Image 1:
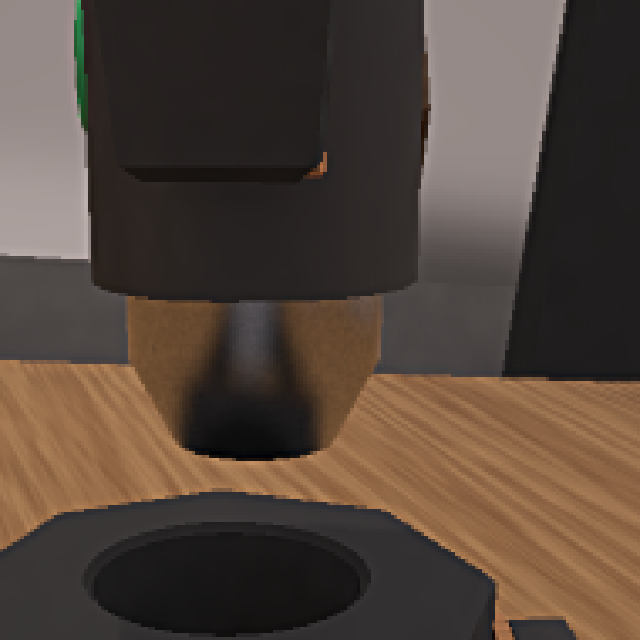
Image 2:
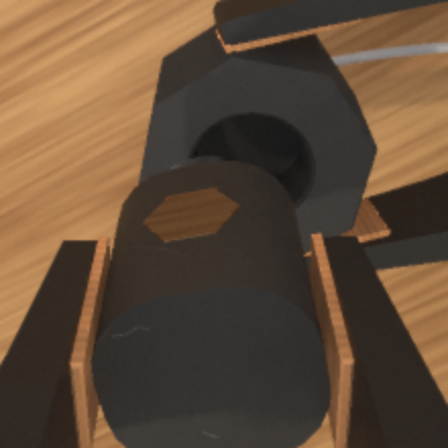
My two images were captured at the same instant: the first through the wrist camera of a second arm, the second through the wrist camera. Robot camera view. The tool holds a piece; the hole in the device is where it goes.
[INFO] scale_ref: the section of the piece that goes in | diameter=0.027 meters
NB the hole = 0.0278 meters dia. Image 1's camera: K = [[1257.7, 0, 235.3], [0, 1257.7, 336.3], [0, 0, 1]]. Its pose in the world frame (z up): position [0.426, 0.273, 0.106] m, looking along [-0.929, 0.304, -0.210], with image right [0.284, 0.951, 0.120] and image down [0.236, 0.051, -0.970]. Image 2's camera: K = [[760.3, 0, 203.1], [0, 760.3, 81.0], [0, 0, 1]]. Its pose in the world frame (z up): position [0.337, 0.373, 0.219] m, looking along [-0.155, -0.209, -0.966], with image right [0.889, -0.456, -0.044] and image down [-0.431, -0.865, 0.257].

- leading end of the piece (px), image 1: (254, 434)
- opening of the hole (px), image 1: (226, 572)
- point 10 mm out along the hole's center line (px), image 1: (225, 480)
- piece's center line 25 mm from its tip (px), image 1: (253, 205)
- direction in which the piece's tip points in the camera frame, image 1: [0.01, 0.97, 0.23]
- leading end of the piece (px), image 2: (209, 192)
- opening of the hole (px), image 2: (251, 170)
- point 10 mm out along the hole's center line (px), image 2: (252, 193)
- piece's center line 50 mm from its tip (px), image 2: (211, 357)
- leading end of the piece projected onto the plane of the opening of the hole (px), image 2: (210, 165)
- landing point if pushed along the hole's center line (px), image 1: (254, 540)
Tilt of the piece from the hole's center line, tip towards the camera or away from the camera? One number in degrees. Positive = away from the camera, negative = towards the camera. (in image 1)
1
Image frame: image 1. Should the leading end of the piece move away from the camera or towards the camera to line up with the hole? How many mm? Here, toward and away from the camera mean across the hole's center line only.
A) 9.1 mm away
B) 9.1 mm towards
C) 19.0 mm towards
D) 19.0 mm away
B
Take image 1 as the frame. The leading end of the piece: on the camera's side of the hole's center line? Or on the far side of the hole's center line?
far side
